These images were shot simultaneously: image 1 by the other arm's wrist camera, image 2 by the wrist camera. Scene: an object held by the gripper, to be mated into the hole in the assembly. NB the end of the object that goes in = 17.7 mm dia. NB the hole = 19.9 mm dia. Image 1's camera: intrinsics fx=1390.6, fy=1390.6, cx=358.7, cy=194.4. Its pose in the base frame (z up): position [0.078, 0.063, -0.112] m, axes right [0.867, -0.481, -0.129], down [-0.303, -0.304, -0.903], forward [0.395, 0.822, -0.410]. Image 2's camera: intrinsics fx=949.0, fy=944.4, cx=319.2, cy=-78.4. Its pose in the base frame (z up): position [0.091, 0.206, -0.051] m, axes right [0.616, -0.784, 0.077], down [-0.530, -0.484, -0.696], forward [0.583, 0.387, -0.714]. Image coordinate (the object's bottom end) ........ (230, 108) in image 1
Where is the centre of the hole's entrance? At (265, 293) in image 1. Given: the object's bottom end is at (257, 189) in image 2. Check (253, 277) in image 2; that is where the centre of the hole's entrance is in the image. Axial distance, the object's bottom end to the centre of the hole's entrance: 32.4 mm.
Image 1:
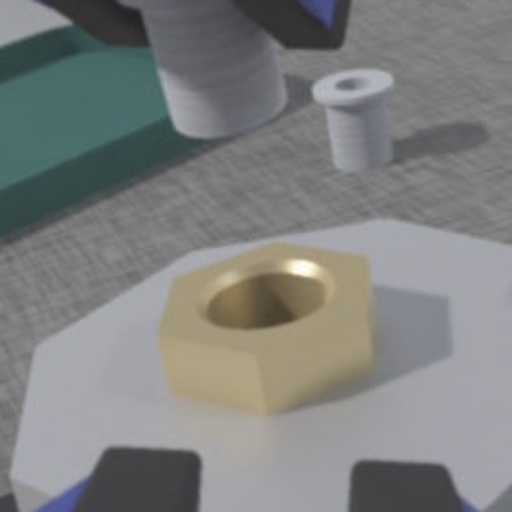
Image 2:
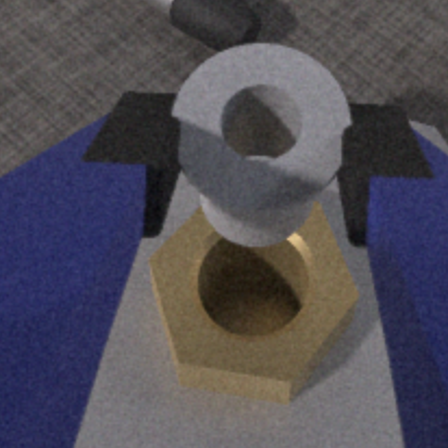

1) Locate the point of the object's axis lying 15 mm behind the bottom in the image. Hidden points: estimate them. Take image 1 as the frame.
(206, 19)
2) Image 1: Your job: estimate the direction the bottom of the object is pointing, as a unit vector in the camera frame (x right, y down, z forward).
[0.18, 0.84, 0.51]
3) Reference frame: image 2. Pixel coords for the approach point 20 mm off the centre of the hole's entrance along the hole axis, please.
(256, 224)
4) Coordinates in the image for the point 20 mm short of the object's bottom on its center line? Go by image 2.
(260, 135)
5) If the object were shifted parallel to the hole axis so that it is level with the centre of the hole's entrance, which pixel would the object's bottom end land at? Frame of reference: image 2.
(252, 278)
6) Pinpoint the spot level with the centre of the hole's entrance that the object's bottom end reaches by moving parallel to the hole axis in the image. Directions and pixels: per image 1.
(263, 294)
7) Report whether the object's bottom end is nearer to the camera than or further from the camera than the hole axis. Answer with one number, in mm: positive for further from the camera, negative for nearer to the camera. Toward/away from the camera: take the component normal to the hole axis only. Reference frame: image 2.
-0.3
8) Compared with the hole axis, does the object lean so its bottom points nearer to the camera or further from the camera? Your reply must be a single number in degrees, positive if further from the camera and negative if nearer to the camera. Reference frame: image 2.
8
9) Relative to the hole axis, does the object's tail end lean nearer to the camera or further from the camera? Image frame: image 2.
Nearer
